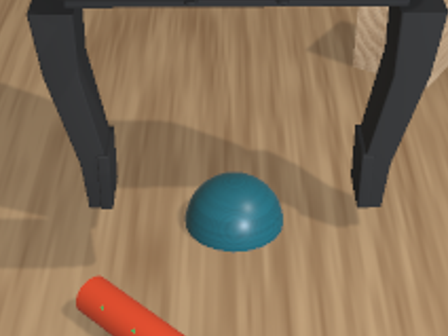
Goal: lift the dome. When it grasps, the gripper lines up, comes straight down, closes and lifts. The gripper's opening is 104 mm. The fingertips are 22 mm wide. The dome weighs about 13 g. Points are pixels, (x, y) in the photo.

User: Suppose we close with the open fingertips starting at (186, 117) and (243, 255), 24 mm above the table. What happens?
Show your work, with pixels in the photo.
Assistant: Way in: clear.
Between the pads: nothing. They close 2 mm short of it.
Answer: The fingers miss it, and close on air.
